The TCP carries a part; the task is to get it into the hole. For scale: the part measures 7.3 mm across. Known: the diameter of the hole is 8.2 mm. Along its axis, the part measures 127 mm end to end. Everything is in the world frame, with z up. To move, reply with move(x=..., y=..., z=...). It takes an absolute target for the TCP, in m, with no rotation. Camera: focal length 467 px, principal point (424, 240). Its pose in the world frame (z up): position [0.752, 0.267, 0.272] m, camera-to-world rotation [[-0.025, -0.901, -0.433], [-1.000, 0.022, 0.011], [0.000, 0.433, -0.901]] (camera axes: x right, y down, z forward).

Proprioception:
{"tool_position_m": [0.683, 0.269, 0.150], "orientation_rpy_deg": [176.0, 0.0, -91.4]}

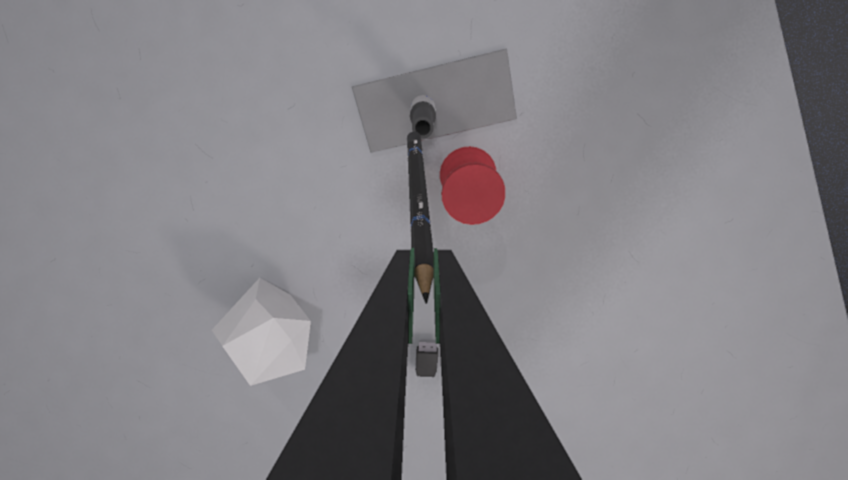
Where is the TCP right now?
[0.683, 0.269, 0.150]
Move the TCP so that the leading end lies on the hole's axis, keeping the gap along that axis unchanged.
move(x=0.686, y=0.264, z=0.150)
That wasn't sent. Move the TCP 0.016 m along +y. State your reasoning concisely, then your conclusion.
Now at [0.683, 0.269, 0.150]
Move by [0.000, 0.016, 0.000]
x: 0.683 + 0.000 = 0.683
y: 0.269 + 0.016 = 0.285
z: 0.150 + 0.000 = 0.150
Answer: move(x=0.683, y=0.285, z=0.150)
